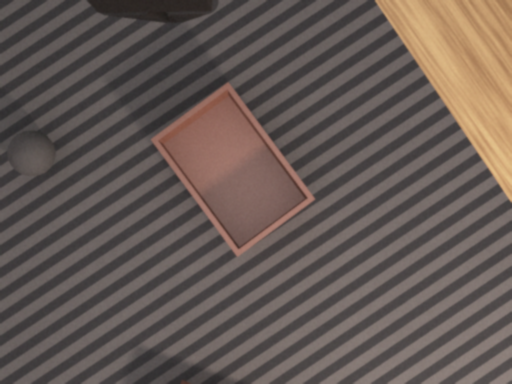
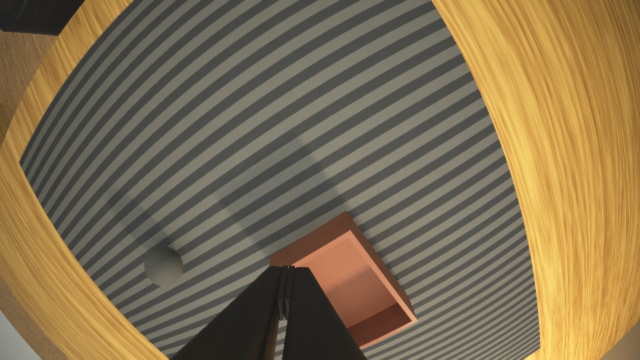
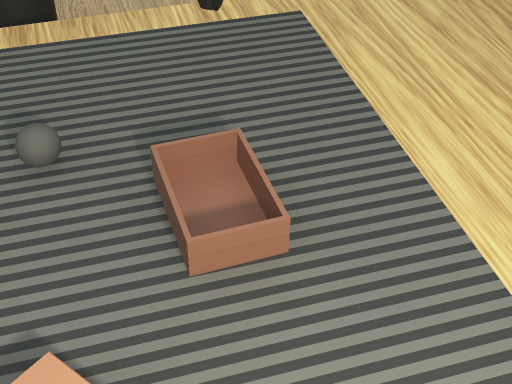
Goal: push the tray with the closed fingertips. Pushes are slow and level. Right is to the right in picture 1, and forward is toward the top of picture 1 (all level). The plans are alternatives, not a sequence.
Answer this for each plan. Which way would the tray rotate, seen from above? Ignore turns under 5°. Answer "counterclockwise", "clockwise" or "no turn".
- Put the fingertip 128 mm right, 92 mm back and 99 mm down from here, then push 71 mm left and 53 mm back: clockwise
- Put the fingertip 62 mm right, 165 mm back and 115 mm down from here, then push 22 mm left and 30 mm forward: clockwise
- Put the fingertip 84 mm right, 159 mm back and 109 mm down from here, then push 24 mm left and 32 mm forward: no turn
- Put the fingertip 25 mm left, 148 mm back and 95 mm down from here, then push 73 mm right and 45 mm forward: counterclockwise
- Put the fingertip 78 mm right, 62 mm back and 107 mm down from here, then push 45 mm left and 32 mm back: no turn
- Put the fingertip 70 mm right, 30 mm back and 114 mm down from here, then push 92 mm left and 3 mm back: counterclockwise
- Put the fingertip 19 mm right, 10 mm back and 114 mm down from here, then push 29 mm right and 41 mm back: clockwise
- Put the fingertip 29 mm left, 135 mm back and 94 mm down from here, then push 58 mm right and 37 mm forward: no turn
